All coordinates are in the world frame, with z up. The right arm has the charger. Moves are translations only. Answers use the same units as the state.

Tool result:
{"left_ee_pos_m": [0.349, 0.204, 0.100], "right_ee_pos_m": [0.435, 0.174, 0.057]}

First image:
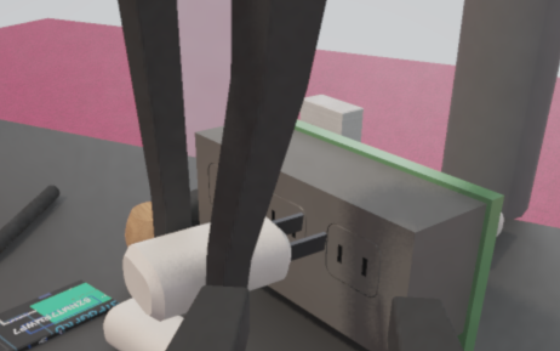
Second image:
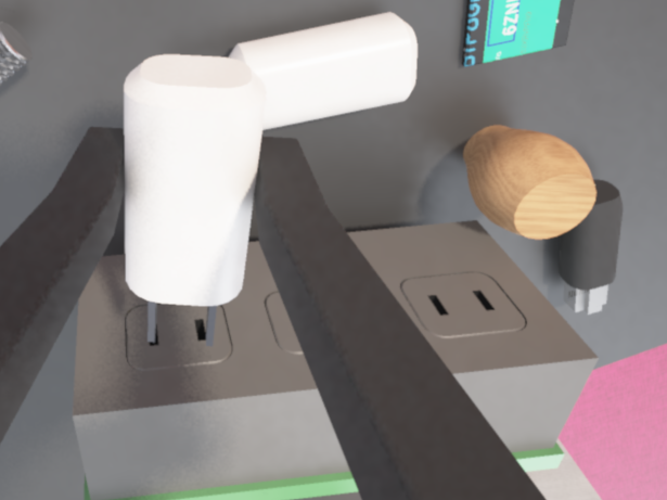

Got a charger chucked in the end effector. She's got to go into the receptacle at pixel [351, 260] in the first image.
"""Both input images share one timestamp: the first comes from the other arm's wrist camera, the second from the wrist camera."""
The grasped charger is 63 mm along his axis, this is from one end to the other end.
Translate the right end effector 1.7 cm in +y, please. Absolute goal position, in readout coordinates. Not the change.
[0.435, 0.191, 0.057]
